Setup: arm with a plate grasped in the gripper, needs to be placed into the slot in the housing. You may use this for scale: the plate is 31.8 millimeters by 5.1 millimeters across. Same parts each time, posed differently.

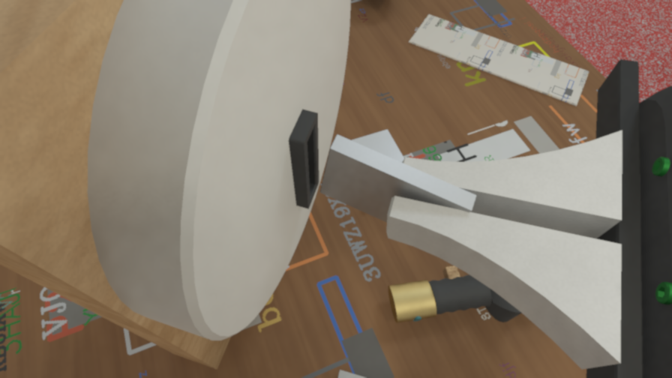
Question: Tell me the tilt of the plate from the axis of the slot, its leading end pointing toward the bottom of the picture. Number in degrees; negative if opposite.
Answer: -9

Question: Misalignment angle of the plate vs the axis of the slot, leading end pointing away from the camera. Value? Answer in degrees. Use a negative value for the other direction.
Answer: -4

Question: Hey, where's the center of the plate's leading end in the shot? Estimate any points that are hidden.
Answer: (327, 166)

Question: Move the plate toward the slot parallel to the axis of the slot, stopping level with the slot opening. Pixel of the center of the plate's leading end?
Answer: (312, 162)

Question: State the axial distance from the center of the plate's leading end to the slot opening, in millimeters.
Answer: 5 mm

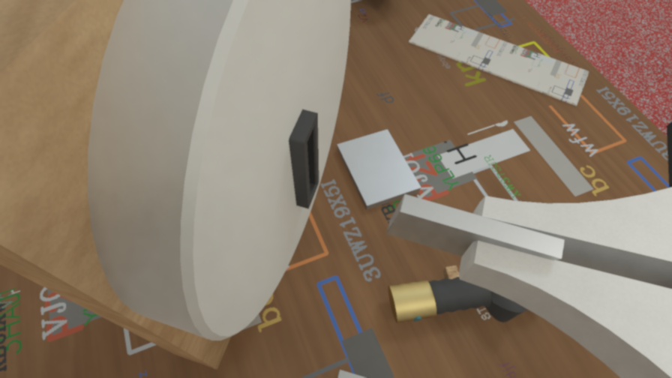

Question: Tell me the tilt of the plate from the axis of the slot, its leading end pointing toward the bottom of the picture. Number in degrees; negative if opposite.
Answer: -1

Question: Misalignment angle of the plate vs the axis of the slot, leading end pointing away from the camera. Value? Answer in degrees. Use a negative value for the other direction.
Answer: -2

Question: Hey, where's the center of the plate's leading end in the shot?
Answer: (394, 216)

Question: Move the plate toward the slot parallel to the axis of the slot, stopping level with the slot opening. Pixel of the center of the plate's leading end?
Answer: (303, 190)

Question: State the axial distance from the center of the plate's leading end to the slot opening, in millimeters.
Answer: 30 mm

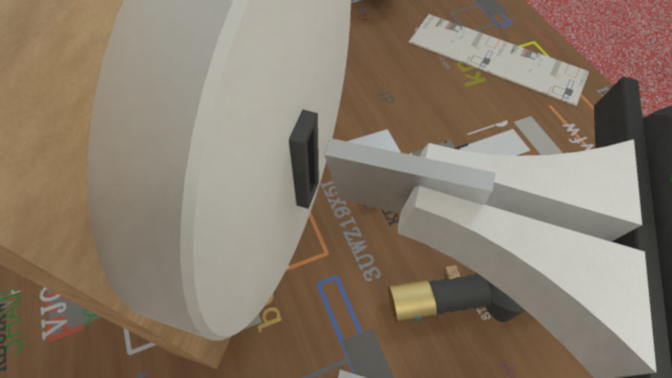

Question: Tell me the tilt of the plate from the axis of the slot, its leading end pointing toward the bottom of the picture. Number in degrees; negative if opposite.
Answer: 2

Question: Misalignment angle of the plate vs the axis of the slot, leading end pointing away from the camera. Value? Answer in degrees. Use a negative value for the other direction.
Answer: 6

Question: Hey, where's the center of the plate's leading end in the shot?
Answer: (334, 171)

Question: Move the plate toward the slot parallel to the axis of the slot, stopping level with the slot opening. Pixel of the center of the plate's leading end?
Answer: (307, 164)

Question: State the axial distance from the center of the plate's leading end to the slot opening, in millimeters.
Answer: 9 mm

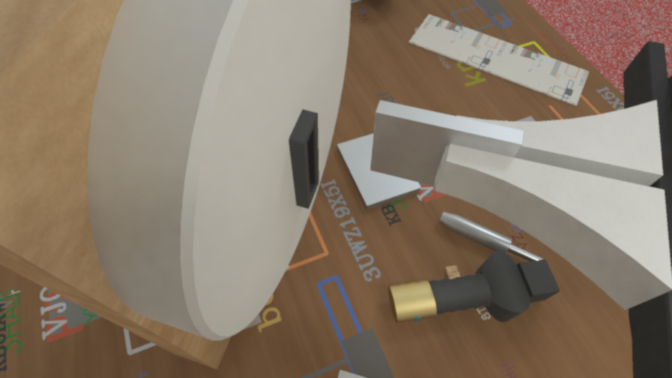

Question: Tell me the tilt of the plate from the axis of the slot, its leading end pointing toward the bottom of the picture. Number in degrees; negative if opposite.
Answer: 1

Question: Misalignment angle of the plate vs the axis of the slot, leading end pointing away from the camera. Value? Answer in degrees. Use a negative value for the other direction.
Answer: 2

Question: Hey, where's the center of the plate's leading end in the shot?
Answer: (374, 138)

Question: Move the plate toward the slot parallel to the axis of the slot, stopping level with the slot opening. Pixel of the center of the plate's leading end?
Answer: (328, 126)

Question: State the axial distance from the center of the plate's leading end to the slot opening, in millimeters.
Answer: 16 mm

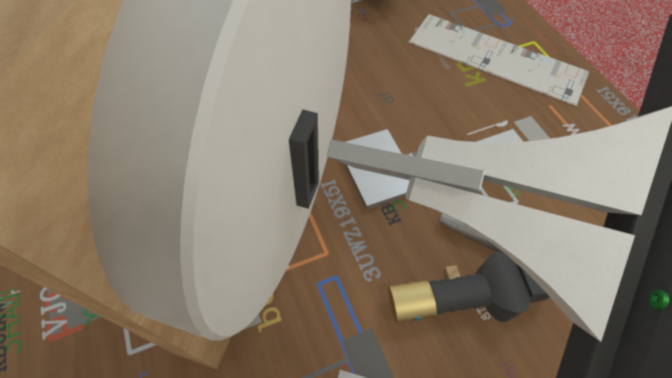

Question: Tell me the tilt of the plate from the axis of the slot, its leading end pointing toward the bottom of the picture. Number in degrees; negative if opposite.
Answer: 2

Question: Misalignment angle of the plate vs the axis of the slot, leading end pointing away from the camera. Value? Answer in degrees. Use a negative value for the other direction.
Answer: 10

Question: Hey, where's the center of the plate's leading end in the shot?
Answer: (343, 155)

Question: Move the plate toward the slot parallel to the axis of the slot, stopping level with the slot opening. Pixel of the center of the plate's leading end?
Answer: (318, 148)

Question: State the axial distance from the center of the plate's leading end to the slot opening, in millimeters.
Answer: 9 mm

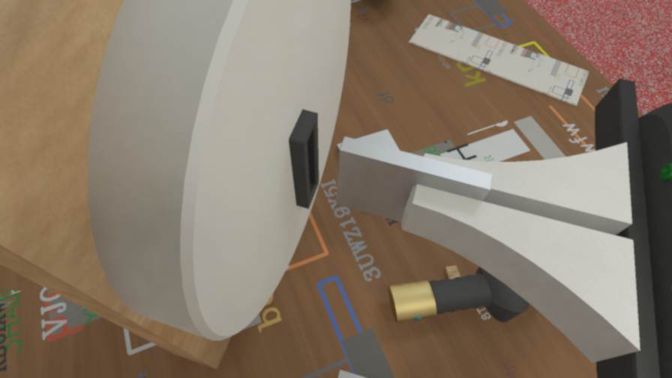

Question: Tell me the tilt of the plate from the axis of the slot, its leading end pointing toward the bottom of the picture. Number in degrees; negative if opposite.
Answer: 0

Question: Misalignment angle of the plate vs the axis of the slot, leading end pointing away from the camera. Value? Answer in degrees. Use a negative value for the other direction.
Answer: 0

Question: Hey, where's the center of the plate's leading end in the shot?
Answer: (339, 173)

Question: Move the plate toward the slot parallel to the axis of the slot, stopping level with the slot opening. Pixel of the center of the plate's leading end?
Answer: (312, 166)

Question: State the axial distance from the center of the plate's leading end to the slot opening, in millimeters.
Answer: 9 mm

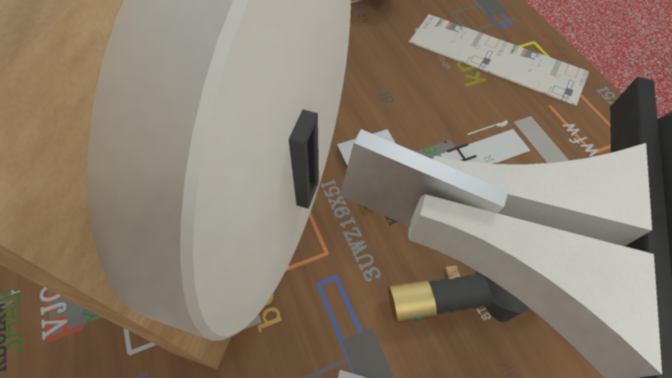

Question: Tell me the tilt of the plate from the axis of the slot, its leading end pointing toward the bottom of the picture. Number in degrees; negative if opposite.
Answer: -8

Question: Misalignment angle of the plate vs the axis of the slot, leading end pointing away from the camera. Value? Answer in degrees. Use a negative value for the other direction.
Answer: -2

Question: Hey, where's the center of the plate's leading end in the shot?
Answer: (348, 165)

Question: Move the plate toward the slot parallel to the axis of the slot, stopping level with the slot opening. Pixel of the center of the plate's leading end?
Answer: (312, 155)

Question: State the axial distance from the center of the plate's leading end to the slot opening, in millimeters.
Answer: 12 mm

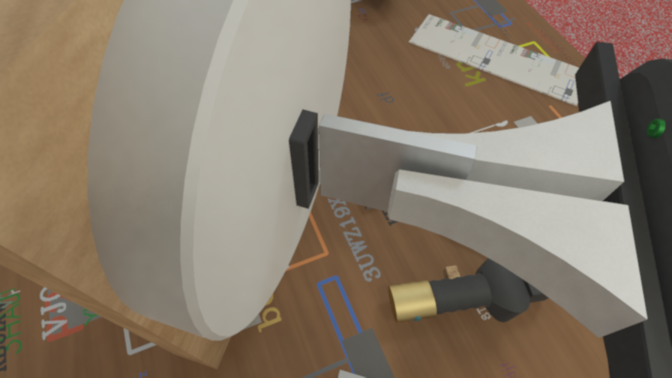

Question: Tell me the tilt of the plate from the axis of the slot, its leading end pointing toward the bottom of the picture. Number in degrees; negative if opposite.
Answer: 2

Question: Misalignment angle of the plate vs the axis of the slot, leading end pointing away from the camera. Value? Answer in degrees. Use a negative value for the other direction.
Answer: 2

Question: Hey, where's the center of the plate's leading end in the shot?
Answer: (321, 157)

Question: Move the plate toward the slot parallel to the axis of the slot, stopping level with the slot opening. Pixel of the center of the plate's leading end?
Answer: (312, 155)

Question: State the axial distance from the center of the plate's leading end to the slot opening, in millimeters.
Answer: 3 mm
